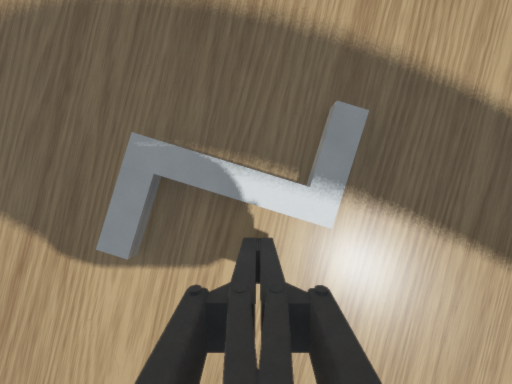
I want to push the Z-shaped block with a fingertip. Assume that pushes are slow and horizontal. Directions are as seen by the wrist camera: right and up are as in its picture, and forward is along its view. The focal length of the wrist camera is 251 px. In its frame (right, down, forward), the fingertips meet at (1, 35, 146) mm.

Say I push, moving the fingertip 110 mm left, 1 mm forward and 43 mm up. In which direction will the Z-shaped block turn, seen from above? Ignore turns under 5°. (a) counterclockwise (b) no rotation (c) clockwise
c

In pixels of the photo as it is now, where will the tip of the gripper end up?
(68, 177)

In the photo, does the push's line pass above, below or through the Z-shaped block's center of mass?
Below it
